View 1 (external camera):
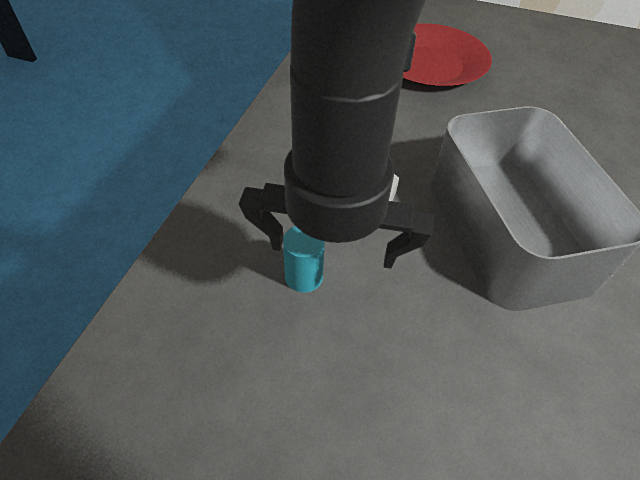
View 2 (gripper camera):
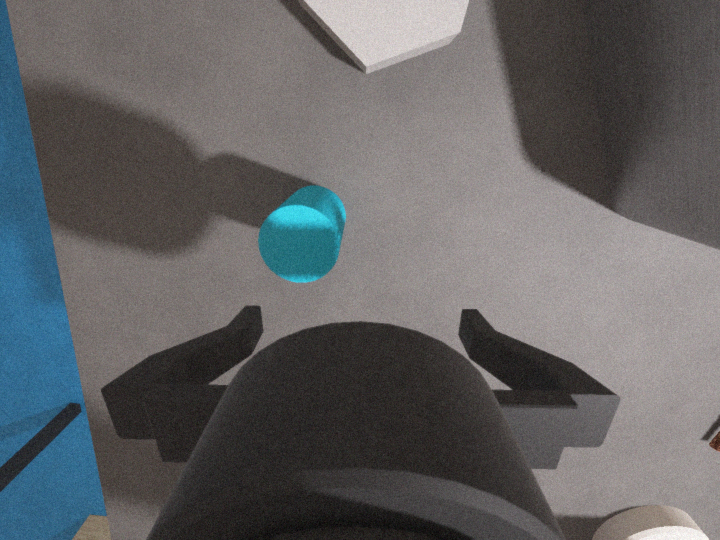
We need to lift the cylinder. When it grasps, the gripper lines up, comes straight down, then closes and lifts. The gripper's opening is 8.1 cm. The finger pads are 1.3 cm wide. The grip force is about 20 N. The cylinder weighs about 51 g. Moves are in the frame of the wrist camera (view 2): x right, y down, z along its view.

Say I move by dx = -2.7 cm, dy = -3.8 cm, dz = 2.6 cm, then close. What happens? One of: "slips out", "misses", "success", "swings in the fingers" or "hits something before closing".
success

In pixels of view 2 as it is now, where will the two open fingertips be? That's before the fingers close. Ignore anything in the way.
(222, 233) and (387, 235)

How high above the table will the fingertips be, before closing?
3.9 cm

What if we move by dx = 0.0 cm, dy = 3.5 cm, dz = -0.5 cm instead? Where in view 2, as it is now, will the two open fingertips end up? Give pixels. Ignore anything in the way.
(258, 409) and (464, 412)

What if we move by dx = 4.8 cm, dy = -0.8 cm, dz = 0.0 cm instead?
(379, 300) and (577, 303)

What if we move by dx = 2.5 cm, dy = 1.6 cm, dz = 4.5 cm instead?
(332, 336) and (480, 338)

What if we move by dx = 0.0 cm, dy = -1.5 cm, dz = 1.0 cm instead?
(268, 283) and (453, 286)

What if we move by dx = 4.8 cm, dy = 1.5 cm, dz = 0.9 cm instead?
(376, 351) and (562, 354)

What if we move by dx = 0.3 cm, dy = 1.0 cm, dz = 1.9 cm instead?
(280, 334) and (453, 337)

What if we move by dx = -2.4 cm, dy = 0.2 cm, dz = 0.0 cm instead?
(203, 324) and (401, 327)
